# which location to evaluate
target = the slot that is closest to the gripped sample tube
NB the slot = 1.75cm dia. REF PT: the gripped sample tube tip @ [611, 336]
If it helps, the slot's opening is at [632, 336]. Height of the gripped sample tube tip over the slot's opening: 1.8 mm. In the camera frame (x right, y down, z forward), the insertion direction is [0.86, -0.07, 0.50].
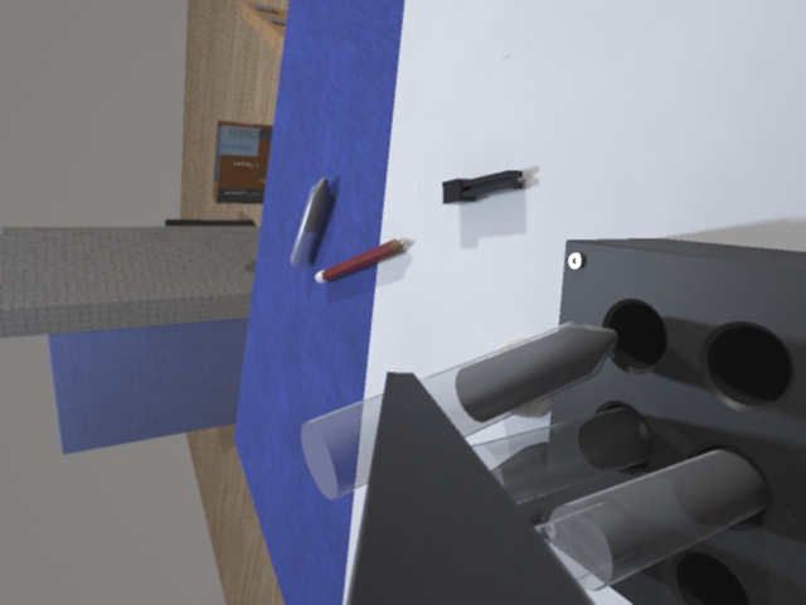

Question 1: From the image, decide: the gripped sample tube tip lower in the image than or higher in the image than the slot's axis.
Higher
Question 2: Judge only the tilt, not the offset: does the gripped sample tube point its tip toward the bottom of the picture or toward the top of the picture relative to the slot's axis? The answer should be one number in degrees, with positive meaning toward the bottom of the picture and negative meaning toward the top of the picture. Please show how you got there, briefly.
Tip at [611, 336]
50 mm back along its center line: [466, 397]
If it were straight, that would be at [459, 359]
The difference has a component of 39.0 px toward the bottom of the picture
At about 4.6 px/mm, that's 39.0 / 4.6 = 8.5 mm
Its tail end leans asin(8.5 / 50) = 10° that way, so its tip points toward the top of the picture
Answer: -10
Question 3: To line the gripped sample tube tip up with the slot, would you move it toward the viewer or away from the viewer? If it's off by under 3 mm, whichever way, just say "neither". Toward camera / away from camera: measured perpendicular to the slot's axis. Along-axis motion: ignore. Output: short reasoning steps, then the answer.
Tip at [611, 336], slot at [632, 336]
Gap along the axis ≈ 1.8 mm
Pushed straight in, it lands at [616, 335]
Its miss has a component of 15.8 px away from the viewer
Scale that way ≈ 3.18 px/mm
Offset = 15.8 / 3.18 = 5.0 mm
Answer: Toward
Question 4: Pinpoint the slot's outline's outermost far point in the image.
[605, 340]
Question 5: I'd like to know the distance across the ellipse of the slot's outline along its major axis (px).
68 px
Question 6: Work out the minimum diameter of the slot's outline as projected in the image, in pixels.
57 px
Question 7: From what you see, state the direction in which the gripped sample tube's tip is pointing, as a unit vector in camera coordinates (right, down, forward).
[0.83, -0.24, 0.50]
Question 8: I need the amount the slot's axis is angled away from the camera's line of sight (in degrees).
38°
